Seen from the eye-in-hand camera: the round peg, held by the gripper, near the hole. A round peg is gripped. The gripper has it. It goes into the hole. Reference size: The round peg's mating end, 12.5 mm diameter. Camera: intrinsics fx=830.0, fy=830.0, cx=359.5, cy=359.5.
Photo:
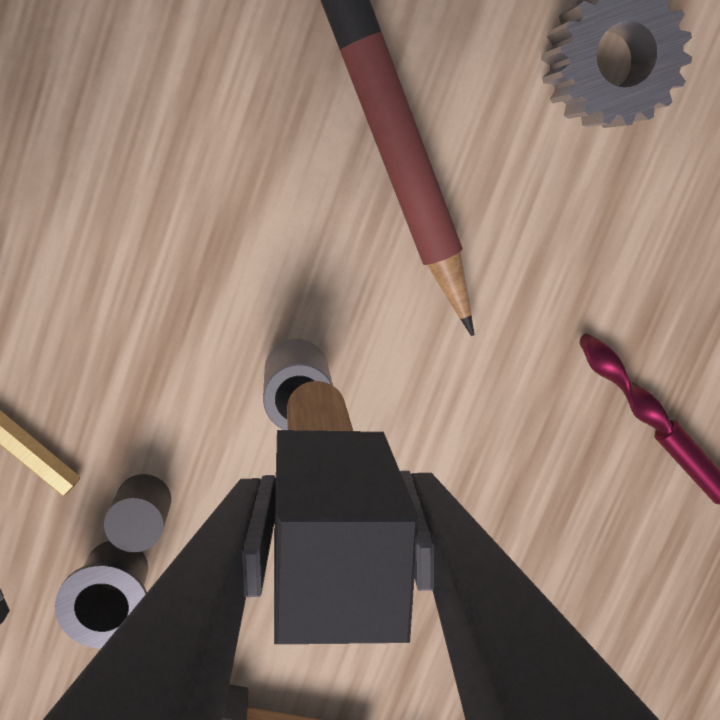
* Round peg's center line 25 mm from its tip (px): (322, 447)
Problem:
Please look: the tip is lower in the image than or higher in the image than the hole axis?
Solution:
Higher
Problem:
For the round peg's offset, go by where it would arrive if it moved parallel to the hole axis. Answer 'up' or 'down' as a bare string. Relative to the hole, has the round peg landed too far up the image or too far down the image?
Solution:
up
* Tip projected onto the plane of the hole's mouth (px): (309, 366)
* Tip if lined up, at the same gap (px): (304, 447)
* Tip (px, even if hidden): (316, 408)
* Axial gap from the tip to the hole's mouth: 38.4 mm
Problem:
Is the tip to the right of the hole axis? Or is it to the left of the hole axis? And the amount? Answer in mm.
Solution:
2.6 mm right
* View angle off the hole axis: 16 deg
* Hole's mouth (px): (299, 399)
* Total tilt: 0 deg
